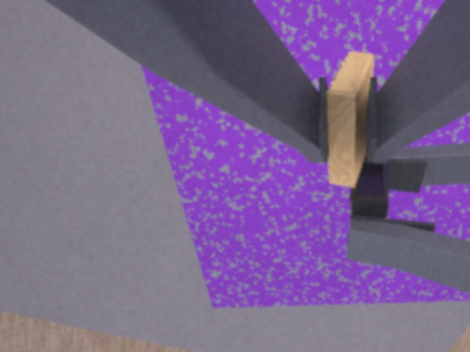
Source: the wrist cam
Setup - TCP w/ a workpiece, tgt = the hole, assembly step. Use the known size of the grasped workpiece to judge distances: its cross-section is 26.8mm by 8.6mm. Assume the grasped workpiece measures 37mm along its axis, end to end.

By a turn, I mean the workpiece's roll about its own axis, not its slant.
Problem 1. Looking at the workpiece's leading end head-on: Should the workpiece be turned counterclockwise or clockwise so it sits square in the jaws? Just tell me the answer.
Clockwise
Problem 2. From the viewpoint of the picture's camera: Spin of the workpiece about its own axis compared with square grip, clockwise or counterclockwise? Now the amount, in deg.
Clockwise, 14 deg
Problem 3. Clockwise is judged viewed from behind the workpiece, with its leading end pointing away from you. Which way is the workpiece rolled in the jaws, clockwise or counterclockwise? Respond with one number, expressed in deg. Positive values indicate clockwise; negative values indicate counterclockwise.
+14
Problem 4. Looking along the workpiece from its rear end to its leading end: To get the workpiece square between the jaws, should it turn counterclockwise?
Yes
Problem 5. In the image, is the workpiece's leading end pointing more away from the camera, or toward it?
Away
